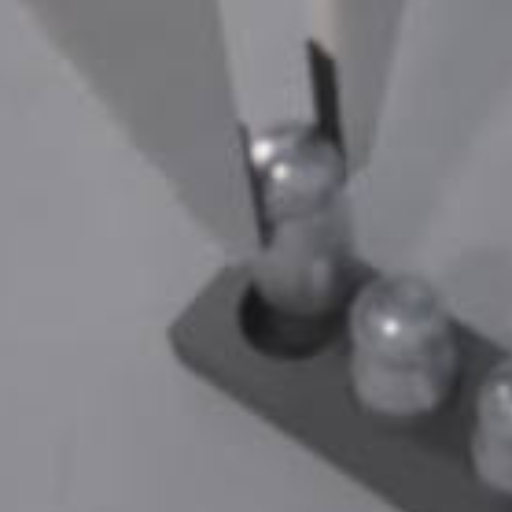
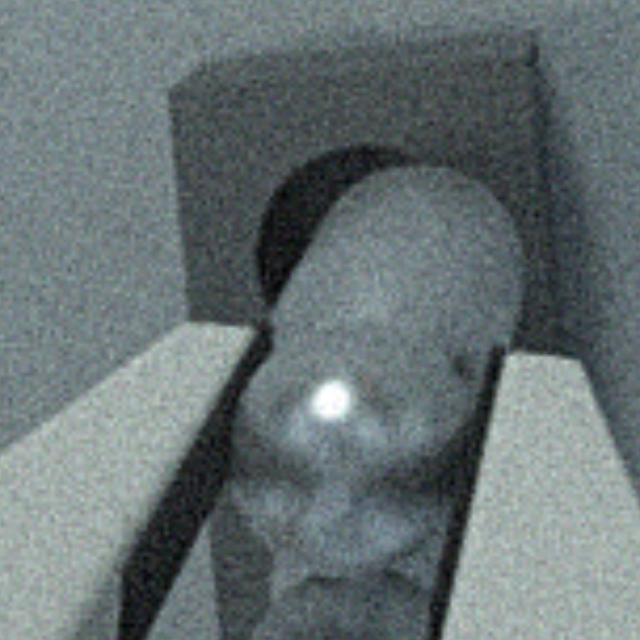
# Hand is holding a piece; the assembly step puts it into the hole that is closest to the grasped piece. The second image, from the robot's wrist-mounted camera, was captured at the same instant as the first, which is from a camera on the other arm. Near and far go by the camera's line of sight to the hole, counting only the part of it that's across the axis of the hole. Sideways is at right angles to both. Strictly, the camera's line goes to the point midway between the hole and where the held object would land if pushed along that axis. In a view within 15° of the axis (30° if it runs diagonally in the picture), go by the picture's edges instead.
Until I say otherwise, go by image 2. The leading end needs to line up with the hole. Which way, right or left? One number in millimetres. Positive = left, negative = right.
4.4
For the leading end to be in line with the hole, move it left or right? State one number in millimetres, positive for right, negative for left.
-4.4
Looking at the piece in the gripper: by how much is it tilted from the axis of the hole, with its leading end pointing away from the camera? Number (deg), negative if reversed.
-2
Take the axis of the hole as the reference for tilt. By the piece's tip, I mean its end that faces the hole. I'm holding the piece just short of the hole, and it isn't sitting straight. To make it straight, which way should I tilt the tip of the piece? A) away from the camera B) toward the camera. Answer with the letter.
A
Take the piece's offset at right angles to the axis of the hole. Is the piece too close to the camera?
Yes.
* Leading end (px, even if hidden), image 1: (305, 270)
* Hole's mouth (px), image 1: (291, 311)
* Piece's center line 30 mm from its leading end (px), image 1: (291, 177)
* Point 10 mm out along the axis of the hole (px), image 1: (285, 283)
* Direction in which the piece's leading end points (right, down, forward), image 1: [-0.03, 0.42, 0.90]
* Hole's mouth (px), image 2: (365, 254)
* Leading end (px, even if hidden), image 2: (418, 268)
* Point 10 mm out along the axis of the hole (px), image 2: (345, 292)
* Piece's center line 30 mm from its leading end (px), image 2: (358, 430)
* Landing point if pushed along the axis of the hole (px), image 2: (428, 245)
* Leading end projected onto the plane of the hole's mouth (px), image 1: (309, 288)
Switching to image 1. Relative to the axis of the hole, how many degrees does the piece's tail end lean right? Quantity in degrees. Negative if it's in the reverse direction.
1
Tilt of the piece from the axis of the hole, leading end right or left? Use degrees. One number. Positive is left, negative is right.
1
